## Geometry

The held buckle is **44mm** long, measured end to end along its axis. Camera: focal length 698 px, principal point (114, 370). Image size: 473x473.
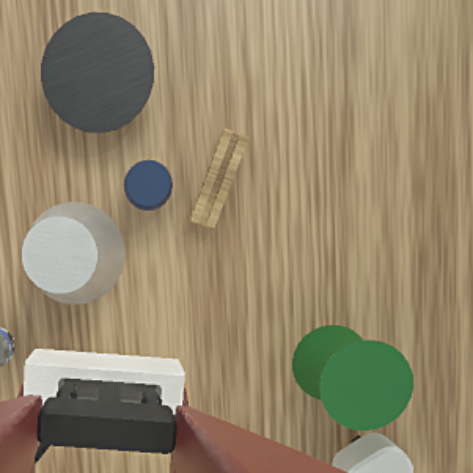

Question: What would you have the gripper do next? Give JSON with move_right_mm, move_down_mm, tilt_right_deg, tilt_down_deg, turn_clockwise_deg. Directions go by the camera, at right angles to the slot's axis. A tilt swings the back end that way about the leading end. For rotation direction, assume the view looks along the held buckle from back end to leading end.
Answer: {"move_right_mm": 0.0, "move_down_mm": 0.0, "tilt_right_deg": 0, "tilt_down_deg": 0, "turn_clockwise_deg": 0}
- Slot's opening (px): (109, 393)
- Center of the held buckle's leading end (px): (109, 395)
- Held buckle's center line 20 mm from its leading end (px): (108, 410)
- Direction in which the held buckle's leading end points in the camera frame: [0.01, -0.18, 0.98]
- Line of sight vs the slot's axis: 12.4°

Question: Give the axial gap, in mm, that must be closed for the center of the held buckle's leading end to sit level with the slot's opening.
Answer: Hard to tell when looking along the axis: about 0 to 18 mm. A side view would settle it.
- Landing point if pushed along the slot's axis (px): (109, 393)
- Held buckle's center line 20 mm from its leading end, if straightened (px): (108, 410)
